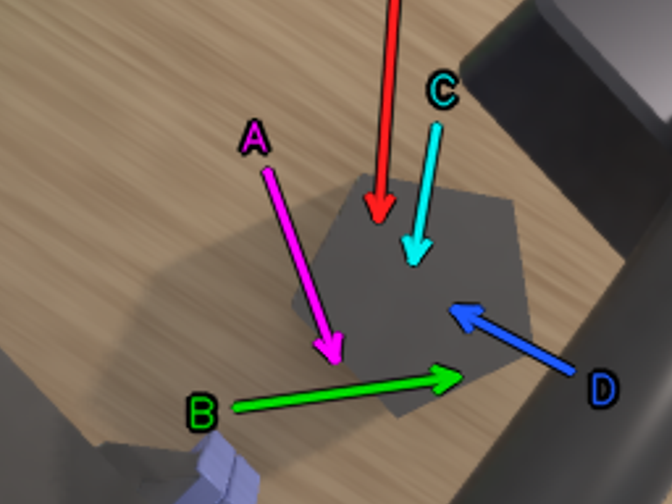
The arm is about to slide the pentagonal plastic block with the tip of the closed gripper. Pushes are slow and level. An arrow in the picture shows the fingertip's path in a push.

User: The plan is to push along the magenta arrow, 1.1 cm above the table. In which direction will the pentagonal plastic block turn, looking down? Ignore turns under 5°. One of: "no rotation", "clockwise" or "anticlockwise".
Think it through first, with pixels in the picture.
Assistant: The push goes from (267, 171) to (335, 359).
In the picture, it goes mostly down.
The center of mass is at (413, 286).
The push's line passes left of the center of mass.
Pushing down, left of the center of mass, turns it counterclockwise.
Answer: anticlockwise
